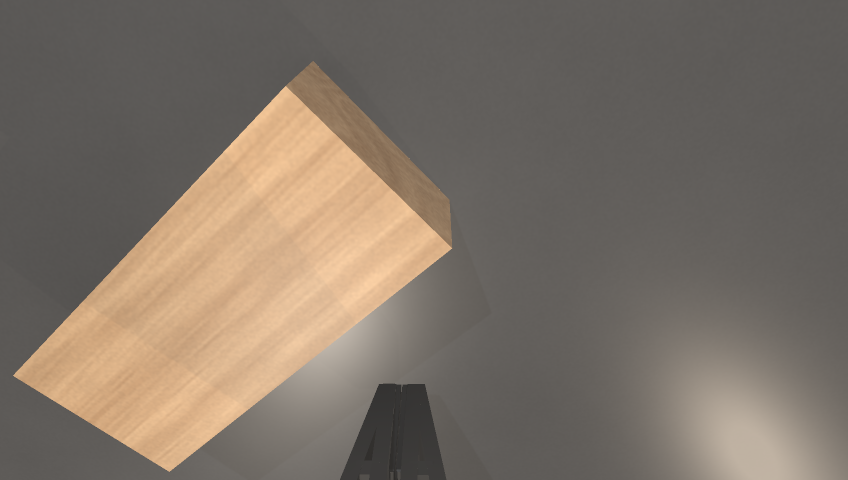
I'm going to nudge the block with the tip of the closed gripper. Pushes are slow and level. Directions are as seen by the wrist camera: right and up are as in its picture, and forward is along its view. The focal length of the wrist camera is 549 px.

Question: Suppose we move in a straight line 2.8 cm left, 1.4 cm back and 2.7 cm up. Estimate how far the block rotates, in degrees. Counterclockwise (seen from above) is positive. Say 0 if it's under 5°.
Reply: 0
